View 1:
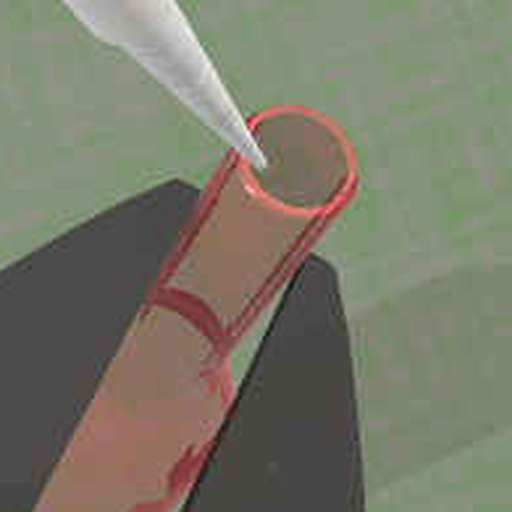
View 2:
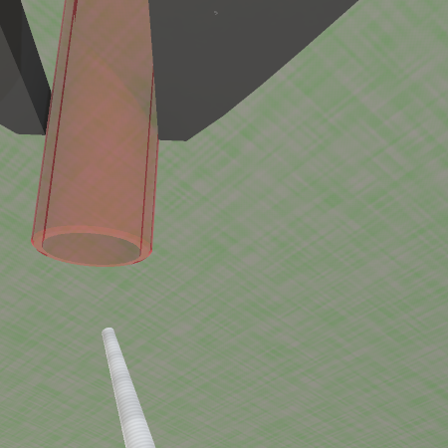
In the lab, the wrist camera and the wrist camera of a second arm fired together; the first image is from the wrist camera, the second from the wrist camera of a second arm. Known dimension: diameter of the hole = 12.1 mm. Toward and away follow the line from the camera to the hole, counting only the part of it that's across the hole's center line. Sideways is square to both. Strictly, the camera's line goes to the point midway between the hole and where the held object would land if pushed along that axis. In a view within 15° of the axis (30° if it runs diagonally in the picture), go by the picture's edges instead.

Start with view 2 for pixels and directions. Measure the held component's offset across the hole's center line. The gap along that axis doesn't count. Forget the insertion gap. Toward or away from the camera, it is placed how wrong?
Too much toward the camera
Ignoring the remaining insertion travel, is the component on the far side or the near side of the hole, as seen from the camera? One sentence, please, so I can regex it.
It is on the near side.
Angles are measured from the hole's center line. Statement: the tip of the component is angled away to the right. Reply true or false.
false
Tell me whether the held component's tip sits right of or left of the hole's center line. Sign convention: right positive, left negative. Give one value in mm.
2.5
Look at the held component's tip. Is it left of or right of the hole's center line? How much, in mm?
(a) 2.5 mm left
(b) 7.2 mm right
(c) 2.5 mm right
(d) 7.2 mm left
c
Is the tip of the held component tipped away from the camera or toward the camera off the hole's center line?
Away
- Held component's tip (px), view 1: [261, 164]
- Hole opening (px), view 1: [297, 159]
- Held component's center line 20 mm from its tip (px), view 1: [218, 111]
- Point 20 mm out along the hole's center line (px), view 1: [358, 71]
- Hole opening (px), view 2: [92, 249]
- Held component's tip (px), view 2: [107, 331]
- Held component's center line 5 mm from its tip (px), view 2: [119, 372]
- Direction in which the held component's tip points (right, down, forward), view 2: [-0.33, -0.65, 0.69]
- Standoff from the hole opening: 12.1 mm
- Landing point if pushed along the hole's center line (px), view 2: [117, 219]
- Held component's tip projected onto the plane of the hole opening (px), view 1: [228, 214]
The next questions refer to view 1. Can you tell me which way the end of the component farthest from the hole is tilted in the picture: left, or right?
Left
